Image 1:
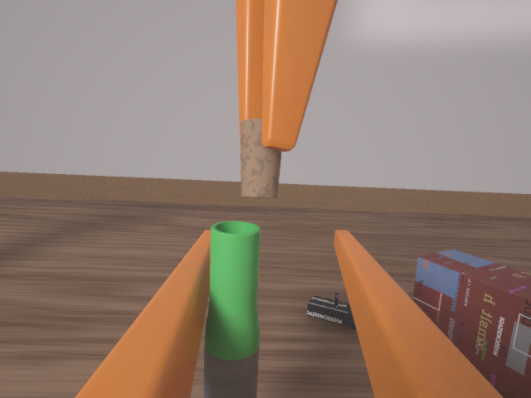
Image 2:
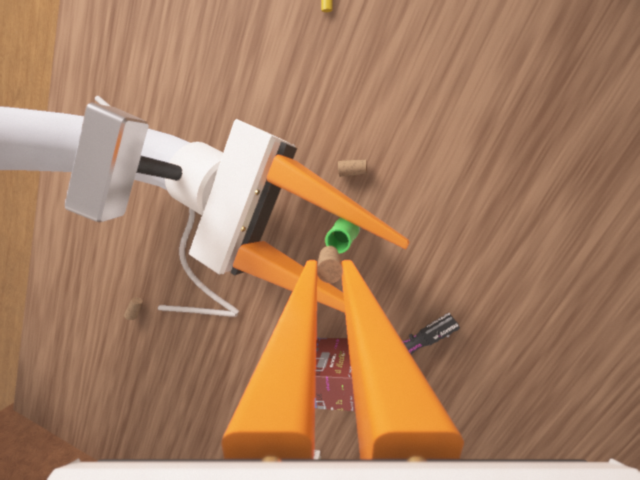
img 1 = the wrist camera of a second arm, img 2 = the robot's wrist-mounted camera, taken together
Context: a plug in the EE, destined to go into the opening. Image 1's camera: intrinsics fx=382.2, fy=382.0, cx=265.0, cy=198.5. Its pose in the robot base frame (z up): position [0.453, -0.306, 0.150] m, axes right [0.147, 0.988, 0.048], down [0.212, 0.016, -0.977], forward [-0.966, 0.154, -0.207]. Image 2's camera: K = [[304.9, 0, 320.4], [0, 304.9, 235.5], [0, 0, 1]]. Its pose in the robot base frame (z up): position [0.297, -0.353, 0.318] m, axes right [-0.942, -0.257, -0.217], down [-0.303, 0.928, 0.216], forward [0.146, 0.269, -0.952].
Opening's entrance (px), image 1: (235, 227)
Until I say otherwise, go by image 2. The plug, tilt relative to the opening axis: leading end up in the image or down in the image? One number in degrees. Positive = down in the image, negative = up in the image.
-4.6
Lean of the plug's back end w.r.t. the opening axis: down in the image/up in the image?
Down
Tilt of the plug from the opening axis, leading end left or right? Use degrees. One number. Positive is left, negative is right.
+11.7
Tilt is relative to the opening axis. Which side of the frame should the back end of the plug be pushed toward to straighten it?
Left
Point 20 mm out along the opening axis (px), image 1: (237, 174)
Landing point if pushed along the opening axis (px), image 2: (332, 250)
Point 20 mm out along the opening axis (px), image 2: (332, 248)
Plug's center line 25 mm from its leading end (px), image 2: (329, 270)
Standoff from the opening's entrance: 12 mm
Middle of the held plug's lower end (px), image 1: (259, 197)
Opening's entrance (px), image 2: (337, 241)
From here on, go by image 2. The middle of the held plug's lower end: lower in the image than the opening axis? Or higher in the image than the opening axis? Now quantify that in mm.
Lower, 7 mm
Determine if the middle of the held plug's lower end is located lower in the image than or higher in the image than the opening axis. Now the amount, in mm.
Lower, 7 mm
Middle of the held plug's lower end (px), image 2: (329, 255)
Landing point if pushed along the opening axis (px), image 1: (257, 228)
